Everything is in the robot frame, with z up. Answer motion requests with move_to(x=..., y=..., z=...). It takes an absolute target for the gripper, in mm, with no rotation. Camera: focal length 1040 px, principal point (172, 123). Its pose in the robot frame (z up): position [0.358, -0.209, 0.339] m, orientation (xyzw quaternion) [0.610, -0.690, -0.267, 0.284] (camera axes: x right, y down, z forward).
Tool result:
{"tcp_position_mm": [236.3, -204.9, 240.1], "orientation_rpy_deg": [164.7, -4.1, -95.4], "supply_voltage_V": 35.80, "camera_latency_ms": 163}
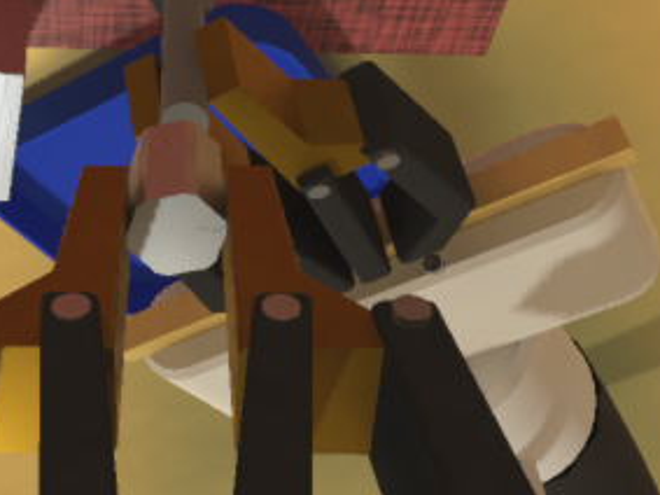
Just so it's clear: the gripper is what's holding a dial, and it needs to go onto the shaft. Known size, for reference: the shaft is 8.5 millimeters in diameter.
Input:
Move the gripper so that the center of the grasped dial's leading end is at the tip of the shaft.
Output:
move_to(x=230.1, y=-206.6, z=226.9)
